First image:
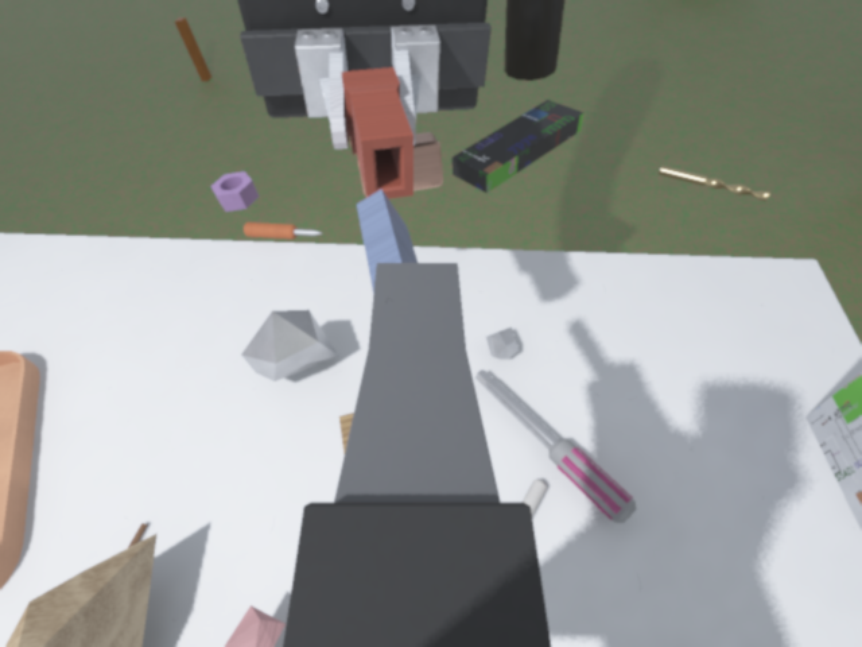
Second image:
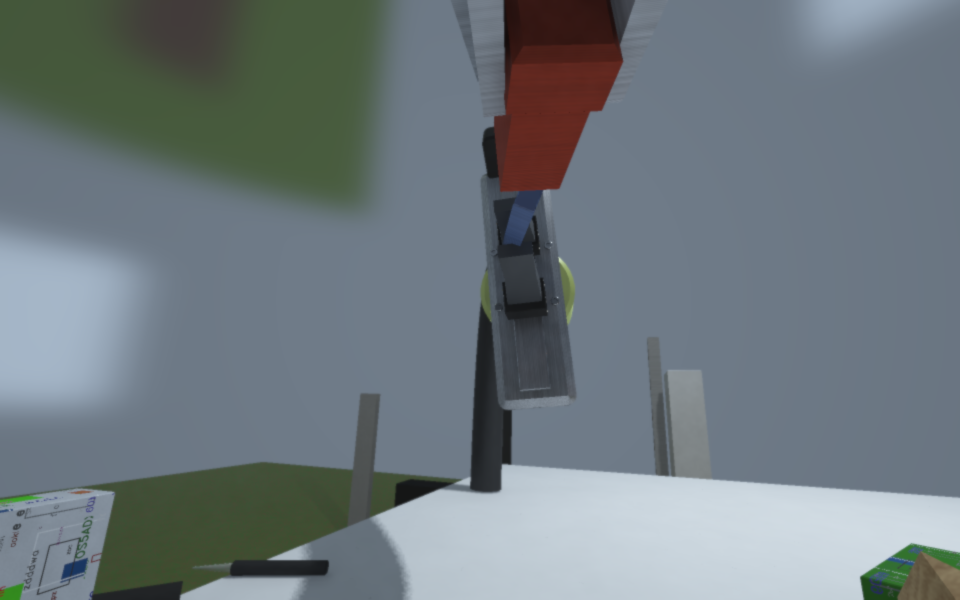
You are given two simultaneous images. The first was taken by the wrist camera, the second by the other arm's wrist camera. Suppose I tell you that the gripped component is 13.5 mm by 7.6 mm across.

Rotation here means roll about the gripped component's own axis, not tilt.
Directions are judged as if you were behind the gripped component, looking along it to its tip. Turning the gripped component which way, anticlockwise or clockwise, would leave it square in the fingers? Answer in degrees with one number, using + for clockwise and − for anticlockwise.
27

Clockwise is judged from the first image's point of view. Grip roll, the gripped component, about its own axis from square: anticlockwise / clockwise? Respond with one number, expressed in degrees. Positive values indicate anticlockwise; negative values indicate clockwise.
27

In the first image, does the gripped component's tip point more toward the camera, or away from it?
Away
